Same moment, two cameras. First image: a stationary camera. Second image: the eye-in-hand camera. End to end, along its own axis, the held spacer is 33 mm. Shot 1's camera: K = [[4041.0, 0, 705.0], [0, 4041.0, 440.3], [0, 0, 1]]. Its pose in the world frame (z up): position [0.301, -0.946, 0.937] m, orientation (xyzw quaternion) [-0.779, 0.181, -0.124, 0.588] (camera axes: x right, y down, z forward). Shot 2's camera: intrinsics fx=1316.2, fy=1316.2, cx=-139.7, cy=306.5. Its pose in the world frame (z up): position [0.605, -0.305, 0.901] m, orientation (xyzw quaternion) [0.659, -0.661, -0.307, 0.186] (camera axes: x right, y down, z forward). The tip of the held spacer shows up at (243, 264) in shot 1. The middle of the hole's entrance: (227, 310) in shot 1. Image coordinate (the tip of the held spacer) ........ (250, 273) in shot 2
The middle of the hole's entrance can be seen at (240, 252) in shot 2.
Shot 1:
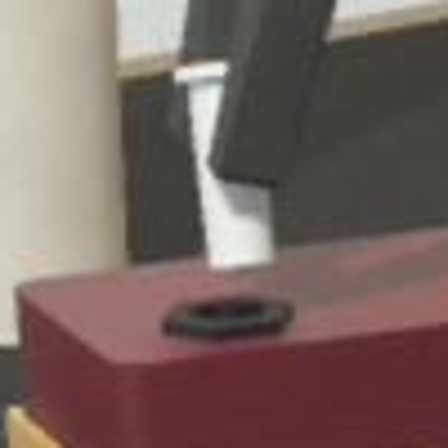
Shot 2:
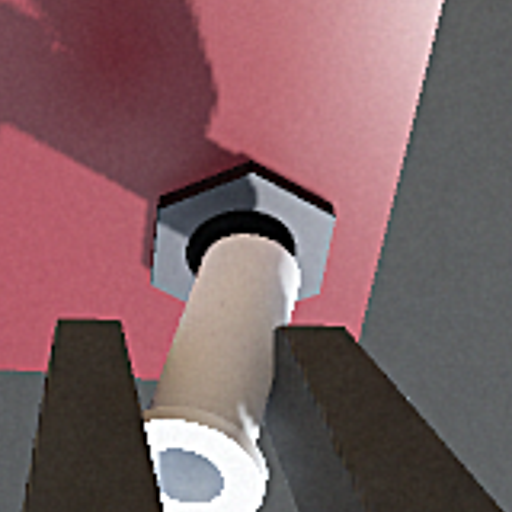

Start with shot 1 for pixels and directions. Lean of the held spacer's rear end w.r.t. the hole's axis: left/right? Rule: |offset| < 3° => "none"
left
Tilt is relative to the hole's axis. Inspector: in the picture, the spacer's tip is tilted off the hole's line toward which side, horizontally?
Right
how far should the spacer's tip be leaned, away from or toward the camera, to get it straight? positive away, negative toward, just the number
+13°
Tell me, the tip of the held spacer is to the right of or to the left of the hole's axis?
right
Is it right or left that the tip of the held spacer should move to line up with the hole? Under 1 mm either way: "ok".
left
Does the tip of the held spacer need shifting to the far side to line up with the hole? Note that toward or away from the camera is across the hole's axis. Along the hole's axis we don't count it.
no
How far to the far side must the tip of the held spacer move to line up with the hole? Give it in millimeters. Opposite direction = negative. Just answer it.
-0.6
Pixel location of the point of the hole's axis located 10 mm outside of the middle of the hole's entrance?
(224, 252)
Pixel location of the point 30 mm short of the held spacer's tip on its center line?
(220, 83)
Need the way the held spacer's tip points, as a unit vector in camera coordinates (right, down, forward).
[0.12, 0.99, 0.06]
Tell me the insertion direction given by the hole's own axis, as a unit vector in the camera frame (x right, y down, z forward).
[0.02, 0.96, 0.28]
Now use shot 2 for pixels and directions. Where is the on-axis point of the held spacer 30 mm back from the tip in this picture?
(191, 454)
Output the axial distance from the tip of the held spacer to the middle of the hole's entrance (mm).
7.6 mm
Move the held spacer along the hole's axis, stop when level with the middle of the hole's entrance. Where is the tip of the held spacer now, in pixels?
(246, 232)
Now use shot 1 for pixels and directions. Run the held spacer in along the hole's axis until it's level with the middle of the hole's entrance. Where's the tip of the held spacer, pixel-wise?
(245, 308)
